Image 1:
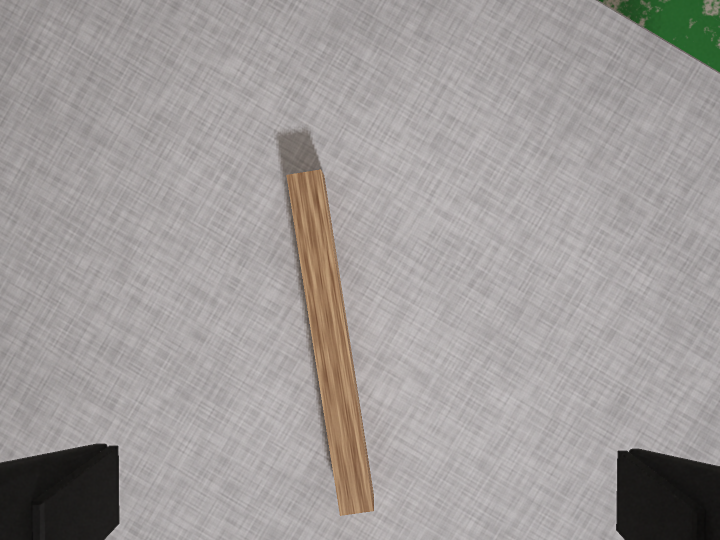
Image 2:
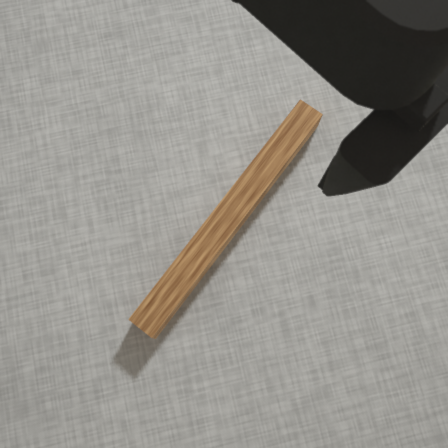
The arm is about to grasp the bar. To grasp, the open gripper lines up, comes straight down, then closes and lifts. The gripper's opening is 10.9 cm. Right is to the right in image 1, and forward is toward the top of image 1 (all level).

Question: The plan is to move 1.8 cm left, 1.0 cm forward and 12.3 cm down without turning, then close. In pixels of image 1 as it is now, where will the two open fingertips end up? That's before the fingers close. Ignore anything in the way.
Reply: [213, 344] and [446, 345]

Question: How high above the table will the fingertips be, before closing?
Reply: 1.9 cm

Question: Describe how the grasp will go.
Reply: The fingers miss it, and close on air.
